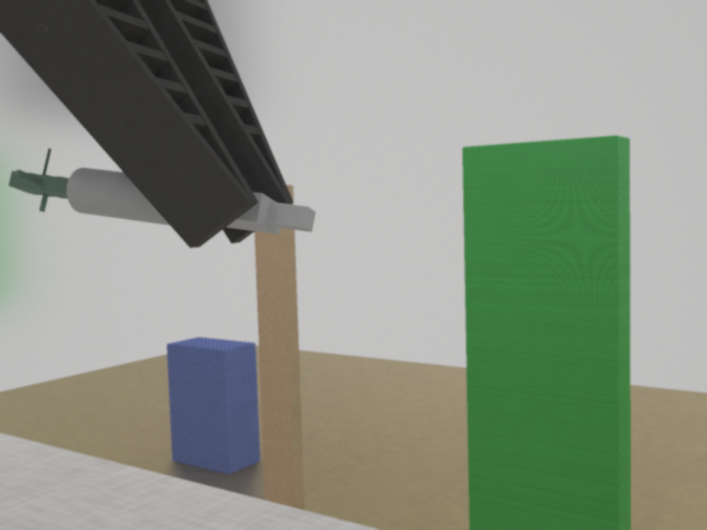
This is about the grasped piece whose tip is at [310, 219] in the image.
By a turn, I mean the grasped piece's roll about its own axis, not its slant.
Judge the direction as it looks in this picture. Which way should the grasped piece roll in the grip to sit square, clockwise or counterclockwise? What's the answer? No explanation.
counterclockwise

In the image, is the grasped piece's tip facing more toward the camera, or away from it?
toward

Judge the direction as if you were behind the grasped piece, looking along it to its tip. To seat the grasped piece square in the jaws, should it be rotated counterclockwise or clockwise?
clockwise
